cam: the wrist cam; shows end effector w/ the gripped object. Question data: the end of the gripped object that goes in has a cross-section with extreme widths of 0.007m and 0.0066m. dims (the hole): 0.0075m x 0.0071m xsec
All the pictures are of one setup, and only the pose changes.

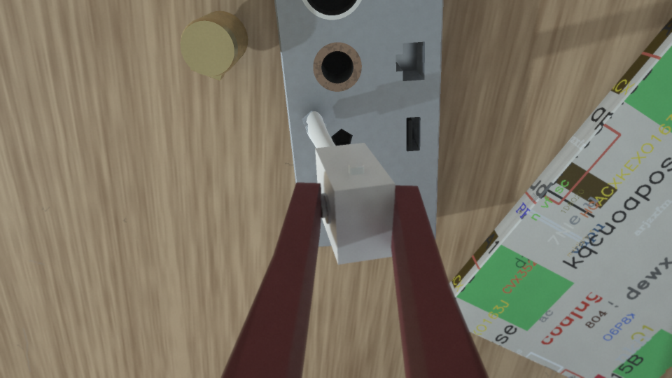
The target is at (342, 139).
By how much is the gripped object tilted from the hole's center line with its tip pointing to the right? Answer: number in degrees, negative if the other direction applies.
-10
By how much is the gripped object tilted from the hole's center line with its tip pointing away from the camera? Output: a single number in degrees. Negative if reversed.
1
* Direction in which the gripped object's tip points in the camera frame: [-0.19, -0.42, 0.89]

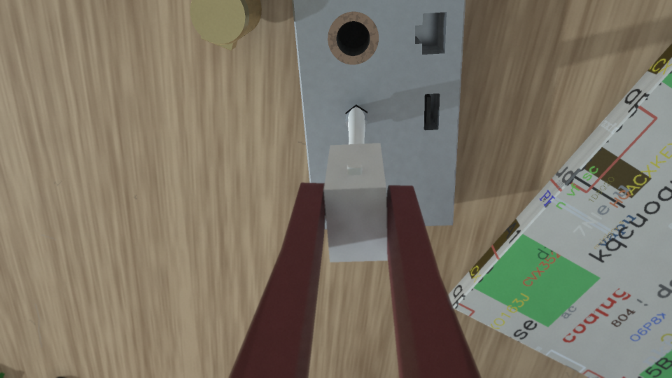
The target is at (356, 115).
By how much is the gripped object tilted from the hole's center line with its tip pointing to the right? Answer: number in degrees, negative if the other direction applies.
0
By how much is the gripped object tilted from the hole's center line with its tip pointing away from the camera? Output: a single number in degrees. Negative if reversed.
0
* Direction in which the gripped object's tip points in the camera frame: [0.05, -0.45, 0.89]
